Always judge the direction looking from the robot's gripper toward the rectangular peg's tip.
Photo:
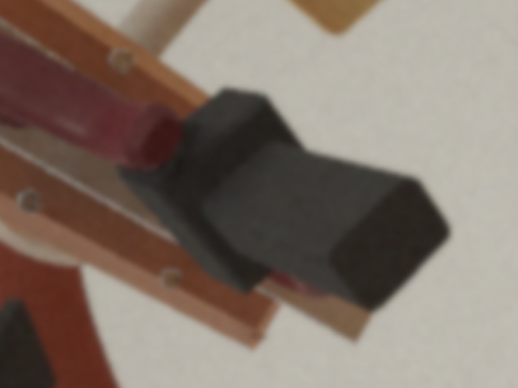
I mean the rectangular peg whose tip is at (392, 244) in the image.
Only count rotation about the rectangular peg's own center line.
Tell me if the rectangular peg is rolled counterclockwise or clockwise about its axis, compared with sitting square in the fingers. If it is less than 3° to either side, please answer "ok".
Counterclockwise

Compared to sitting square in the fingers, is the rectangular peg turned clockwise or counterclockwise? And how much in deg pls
Counterclockwise, 17°
